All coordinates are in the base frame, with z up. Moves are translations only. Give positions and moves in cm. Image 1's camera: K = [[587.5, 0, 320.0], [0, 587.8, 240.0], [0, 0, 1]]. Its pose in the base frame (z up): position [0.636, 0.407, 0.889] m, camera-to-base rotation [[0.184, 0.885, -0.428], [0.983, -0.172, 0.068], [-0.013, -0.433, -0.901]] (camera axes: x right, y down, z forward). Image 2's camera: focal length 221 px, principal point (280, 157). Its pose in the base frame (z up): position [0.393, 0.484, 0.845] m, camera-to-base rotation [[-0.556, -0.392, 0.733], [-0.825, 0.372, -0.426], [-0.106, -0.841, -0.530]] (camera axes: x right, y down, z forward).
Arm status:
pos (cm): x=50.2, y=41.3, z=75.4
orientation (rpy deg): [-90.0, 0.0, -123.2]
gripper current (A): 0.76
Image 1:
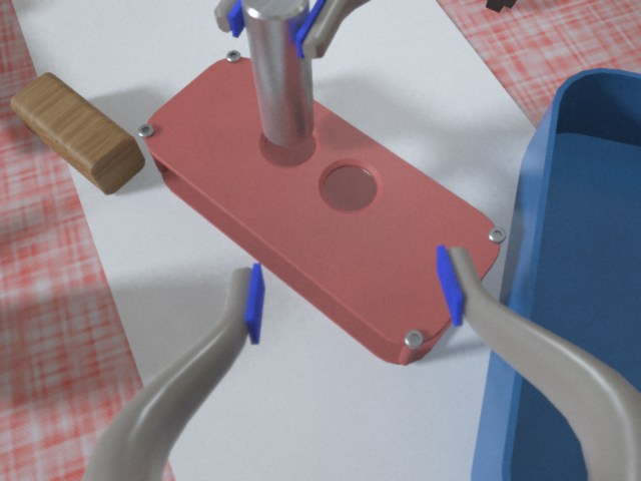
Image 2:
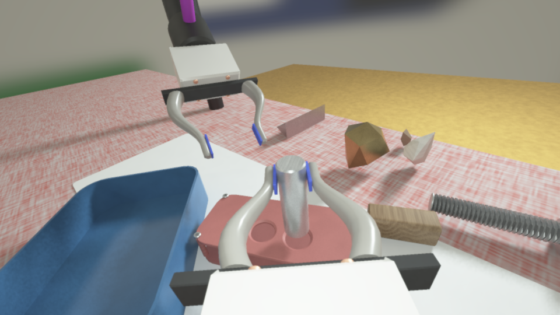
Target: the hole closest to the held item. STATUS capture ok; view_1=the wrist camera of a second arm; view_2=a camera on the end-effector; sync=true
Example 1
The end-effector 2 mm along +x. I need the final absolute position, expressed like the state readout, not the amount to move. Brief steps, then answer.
Now at x=50.2, y=41.3, z=75.4
Move by x=0.2, y=0.0, z=0.0
x: 50.2 + 0.2 = 50.4
y: 41.3 + 0.0 = 41.3
z: 75.4 + 0.0 = 75.4
=> x=50.4, y=41.3, z=75.4
